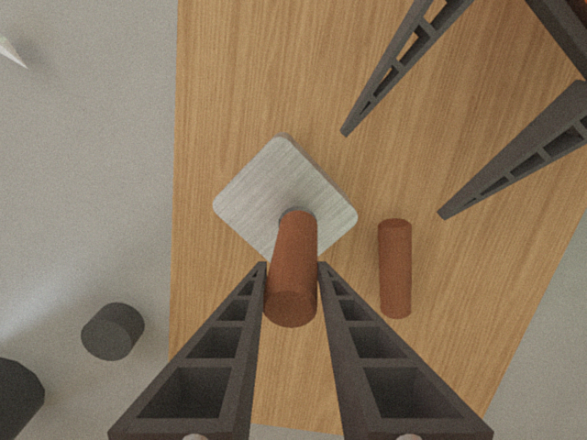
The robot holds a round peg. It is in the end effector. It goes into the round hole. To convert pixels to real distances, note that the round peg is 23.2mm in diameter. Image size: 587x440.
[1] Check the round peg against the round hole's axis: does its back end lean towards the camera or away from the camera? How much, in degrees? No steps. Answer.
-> Away, 6 degrees
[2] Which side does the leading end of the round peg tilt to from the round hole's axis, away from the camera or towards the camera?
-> Towards
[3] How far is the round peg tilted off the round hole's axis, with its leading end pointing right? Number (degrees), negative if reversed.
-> 3
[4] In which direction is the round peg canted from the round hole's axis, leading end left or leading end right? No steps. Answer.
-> Right
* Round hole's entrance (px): (297,224)
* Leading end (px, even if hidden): (298,226)
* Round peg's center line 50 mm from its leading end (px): (293,273)
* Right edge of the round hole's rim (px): (317,224)
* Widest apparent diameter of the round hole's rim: 39 px
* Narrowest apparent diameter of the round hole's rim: 36 px
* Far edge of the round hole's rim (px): (297,242)
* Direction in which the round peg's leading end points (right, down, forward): [0.09, -0.44, 0.89]
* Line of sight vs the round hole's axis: 20 degrees
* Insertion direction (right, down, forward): [0.03, -0.34, 0.94]
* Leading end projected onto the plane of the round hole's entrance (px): (298,223)
